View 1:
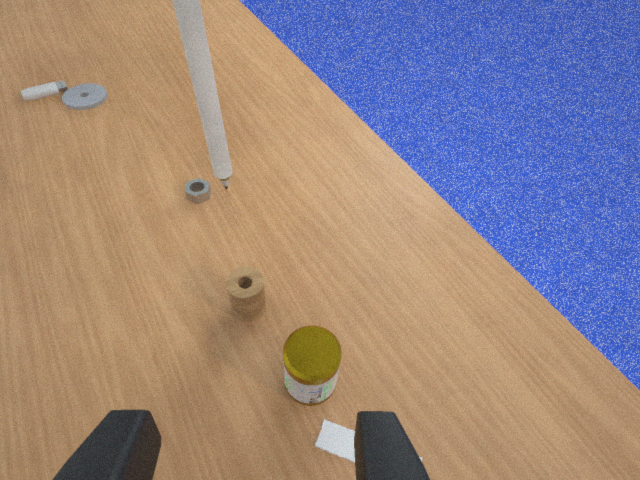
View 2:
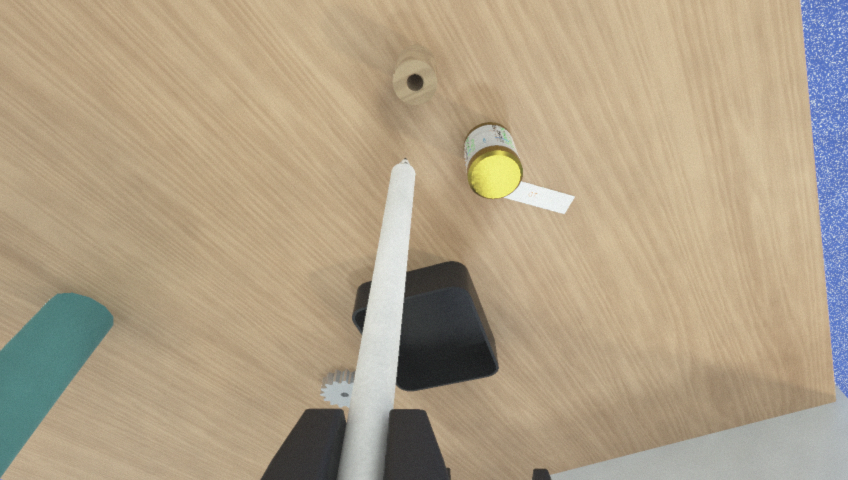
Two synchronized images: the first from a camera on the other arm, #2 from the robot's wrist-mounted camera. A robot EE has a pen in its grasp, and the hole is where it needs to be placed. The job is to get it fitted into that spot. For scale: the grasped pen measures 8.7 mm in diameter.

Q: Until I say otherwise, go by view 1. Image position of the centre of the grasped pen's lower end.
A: (226, 188)
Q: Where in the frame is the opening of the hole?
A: (245, 282)
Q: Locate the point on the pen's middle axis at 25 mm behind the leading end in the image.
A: (218, 149)
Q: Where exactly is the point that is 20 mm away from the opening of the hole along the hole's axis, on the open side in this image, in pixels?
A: (242, 264)
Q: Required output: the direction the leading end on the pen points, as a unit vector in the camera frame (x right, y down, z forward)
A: [-0.02, 0.61, 0.80]
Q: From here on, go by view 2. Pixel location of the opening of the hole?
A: (415, 83)
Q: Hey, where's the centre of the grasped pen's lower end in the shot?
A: (405, 158)
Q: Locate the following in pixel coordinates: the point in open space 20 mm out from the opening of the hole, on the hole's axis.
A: (413, 96)
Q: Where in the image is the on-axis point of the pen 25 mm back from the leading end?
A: (400, 195)
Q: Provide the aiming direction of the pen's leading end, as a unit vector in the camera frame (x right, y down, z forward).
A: [0.02, -0.64, 0.76]
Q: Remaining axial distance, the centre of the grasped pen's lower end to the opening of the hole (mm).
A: 85.2 mm
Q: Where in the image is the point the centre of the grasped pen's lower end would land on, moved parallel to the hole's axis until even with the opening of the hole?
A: (413, 85)
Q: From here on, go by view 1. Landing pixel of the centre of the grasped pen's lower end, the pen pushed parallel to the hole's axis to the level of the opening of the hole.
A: (243, 283)
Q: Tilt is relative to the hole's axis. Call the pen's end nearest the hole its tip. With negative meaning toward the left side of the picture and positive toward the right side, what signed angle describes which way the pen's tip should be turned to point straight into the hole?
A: -2°
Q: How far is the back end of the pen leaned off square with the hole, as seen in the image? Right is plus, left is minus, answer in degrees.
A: -2°
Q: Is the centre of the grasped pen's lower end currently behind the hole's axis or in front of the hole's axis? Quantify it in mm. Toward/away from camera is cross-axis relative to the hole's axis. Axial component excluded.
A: 0.8 mm in front
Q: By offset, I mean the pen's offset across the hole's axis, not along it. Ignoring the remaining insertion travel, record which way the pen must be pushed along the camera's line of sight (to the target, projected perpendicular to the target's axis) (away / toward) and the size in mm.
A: Away, 0.8 mm
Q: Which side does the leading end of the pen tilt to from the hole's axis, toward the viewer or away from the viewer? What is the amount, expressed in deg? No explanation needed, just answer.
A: 1° away
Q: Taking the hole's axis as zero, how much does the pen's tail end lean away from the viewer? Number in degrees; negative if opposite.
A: -1
